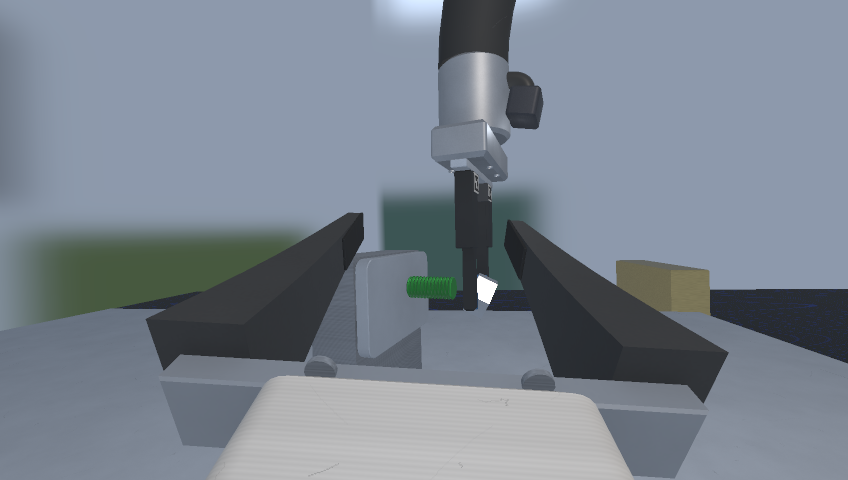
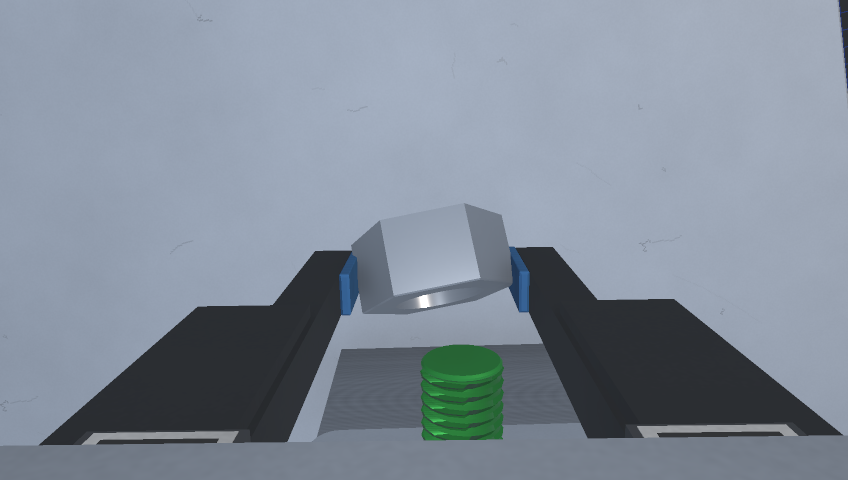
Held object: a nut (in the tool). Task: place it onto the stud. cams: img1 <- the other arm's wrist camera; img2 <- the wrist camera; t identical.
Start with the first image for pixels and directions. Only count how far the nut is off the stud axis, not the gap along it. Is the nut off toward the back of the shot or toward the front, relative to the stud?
Toward the back
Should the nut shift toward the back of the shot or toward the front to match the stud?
Toward the front
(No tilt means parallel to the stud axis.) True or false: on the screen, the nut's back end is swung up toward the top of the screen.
False
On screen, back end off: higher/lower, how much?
Lower, 24°
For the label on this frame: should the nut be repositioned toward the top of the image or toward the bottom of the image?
Top
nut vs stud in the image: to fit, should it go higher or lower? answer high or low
high
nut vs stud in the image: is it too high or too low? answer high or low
low
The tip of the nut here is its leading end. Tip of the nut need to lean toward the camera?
No
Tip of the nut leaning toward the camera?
Yes
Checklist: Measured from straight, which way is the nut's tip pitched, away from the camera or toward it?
The tip is pitched 15° toward the camera.
